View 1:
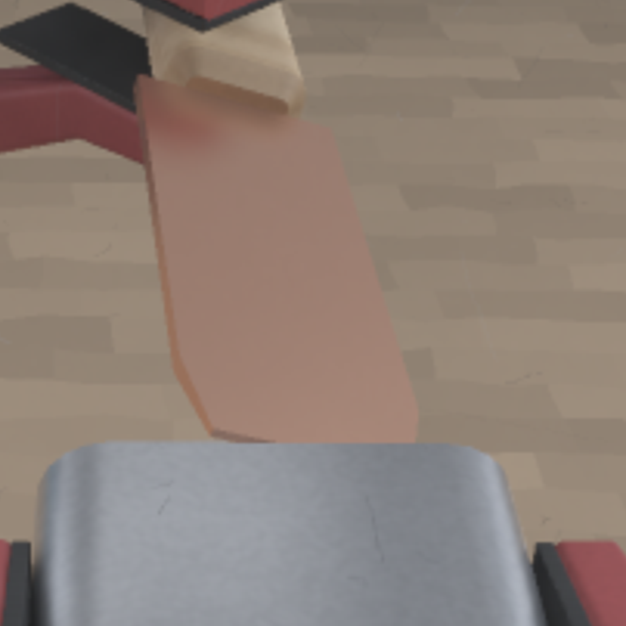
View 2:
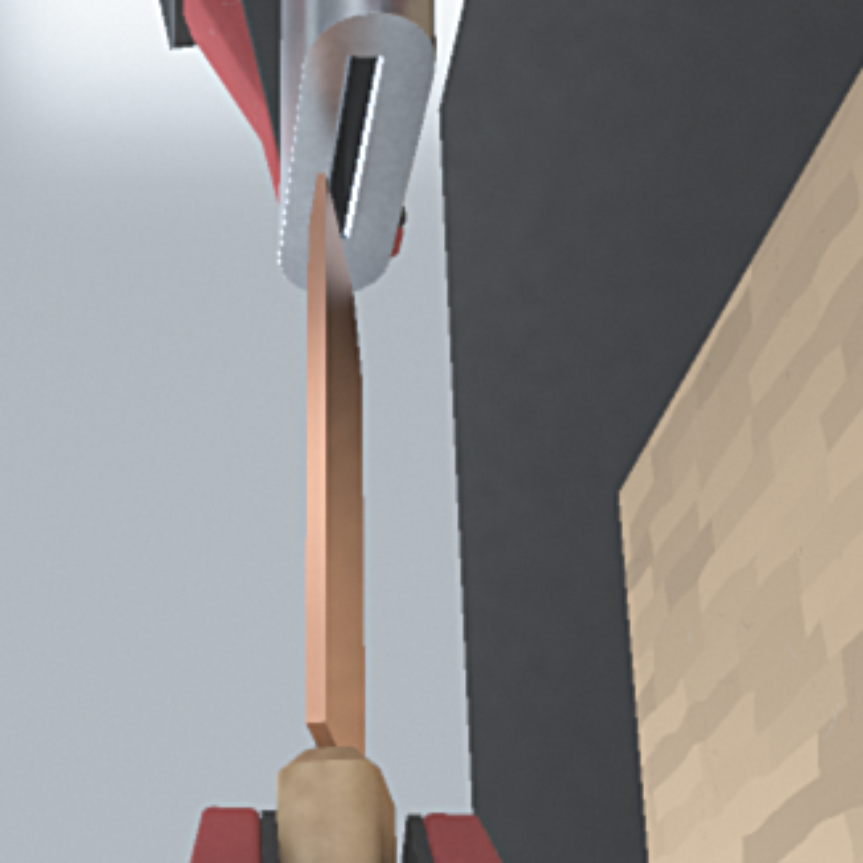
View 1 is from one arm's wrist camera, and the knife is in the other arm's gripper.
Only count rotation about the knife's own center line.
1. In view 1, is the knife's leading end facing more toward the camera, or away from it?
Toward

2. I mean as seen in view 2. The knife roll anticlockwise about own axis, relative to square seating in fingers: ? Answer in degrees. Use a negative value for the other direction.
16
